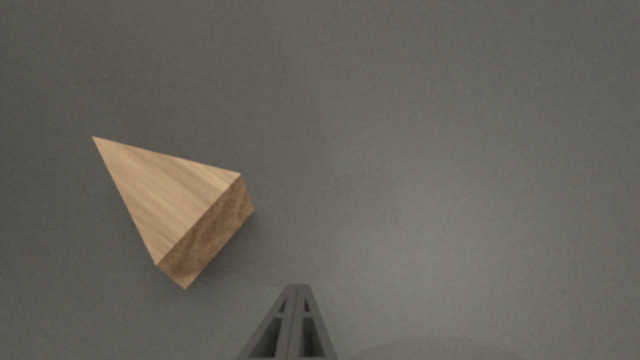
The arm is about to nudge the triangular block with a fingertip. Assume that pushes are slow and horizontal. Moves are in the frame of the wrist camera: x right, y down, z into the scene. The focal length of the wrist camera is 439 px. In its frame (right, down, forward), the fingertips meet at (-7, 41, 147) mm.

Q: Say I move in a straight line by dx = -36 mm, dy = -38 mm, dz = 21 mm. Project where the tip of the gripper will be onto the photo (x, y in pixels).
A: (206, 187)

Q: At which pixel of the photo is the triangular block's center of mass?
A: (175, 207)

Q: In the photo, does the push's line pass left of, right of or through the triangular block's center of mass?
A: Right of it

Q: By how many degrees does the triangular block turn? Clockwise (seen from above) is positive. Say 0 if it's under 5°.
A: -30

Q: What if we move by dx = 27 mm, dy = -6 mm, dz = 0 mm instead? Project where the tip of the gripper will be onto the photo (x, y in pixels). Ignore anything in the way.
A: (379, 285)

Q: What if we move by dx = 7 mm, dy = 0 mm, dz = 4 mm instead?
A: (319, 300)
